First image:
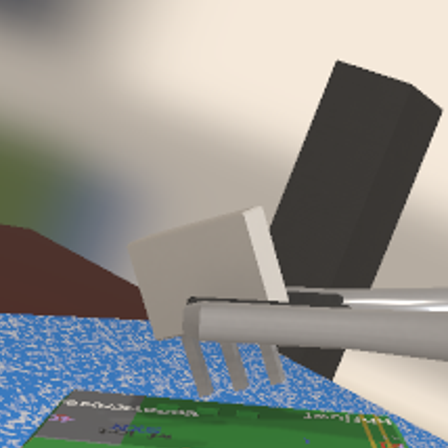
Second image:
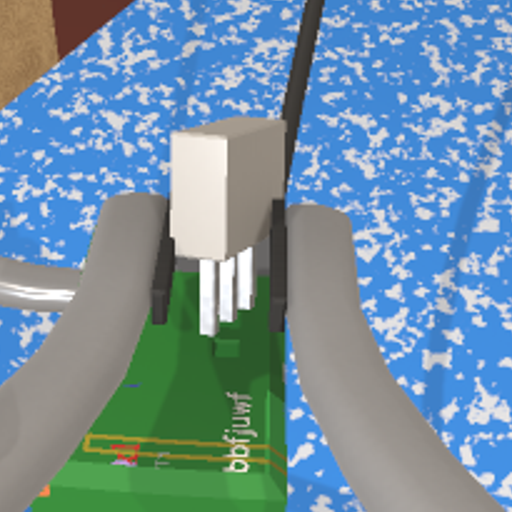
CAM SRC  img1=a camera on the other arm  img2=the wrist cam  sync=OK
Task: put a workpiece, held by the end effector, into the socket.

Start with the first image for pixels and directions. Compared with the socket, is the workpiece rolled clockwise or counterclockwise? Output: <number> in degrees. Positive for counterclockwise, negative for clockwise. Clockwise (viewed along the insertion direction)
-21

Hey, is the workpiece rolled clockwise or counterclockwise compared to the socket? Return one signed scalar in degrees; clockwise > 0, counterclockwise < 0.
21

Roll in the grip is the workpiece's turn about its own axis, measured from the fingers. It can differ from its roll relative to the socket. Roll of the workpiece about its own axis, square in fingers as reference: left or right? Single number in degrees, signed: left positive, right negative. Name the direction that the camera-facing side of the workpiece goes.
22

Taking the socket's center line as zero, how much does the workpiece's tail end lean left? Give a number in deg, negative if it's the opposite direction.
21

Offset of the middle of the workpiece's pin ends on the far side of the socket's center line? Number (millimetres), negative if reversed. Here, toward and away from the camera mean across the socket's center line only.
0

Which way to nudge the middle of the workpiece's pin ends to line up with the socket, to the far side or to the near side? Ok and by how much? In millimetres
0 mm

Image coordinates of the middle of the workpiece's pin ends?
[241, 388]

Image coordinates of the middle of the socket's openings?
[208, 411]

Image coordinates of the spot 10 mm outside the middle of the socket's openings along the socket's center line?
[213, 333]

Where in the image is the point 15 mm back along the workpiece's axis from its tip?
[207, 274]

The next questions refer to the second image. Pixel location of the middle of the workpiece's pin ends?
[228, 319]

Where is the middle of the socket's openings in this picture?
[227, 319]

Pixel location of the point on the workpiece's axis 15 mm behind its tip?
[230, 184]

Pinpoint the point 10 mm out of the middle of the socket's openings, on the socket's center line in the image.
[230, 248]

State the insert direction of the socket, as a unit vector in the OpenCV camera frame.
[-0.07, 0.92, 0.39]

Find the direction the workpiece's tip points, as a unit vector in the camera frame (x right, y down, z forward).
[-0.03, 1.00, 0.04]

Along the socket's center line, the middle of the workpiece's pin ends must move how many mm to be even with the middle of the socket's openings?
3 mm

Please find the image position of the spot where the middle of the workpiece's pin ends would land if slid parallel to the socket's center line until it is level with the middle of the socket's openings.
[227, 342]

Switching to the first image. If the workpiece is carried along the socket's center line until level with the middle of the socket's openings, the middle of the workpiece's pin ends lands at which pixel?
[239, 413]
